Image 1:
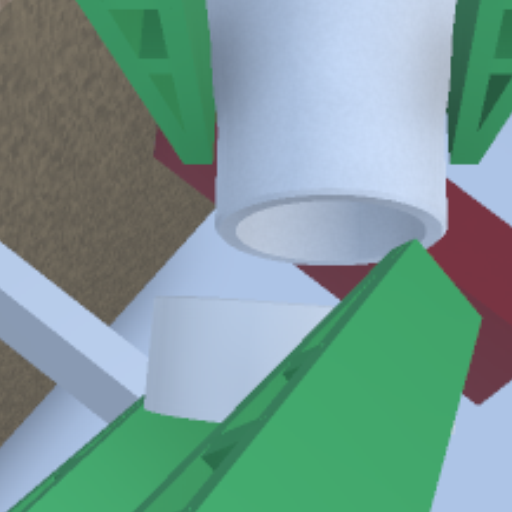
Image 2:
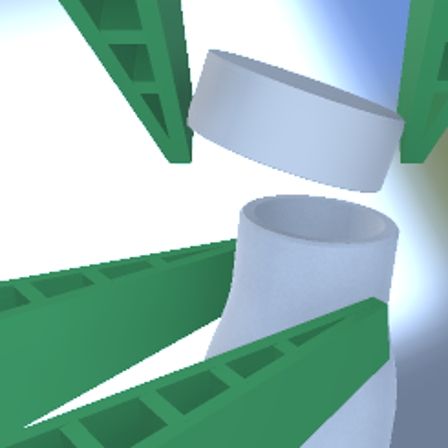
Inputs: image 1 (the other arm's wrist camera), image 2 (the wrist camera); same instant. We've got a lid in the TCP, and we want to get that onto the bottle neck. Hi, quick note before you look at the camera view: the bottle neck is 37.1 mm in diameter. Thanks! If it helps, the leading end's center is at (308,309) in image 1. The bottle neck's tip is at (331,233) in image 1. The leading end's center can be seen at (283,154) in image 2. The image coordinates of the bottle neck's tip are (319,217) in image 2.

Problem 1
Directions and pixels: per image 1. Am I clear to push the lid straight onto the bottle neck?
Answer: No. Swing the lid's rear end 5 degrees right and 13 degrees to the near side, pivoting on its leading end. Move the lid 3 mm right and 15 mm to the far side. Then slide it straight on.
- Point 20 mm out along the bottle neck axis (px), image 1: (331,355)
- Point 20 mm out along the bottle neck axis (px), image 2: (330,132)
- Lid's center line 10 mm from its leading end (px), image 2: (299,109)
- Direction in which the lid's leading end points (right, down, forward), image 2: [-0.33, 0.92, 0.19]
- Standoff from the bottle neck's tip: 17 mm
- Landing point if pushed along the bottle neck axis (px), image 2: (275,229)
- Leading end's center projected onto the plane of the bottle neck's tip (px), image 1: (309,200)
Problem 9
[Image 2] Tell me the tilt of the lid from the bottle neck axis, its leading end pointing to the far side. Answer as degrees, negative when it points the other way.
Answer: -5
